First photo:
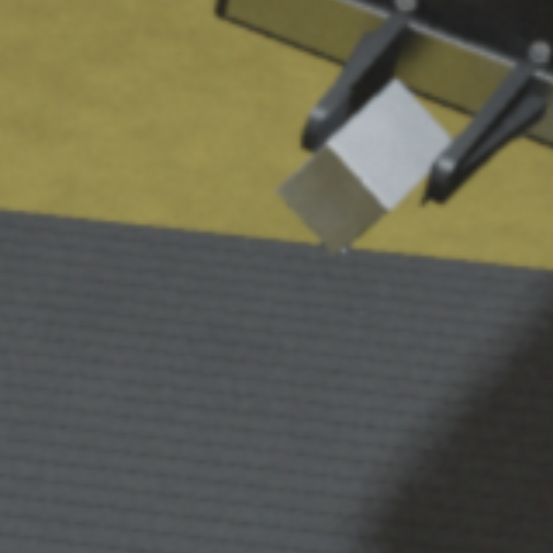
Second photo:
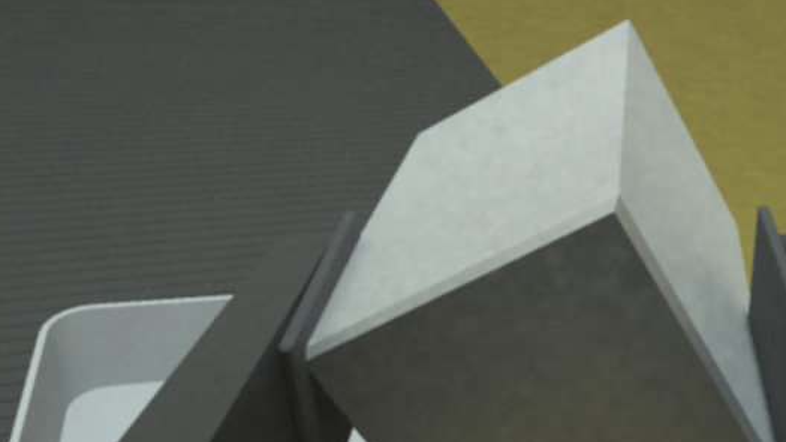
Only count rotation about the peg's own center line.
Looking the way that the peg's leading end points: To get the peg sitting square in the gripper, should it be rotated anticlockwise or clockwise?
Clockwise
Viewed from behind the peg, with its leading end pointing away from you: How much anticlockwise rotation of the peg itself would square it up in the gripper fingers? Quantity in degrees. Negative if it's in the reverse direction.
-29
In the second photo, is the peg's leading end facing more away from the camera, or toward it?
Away
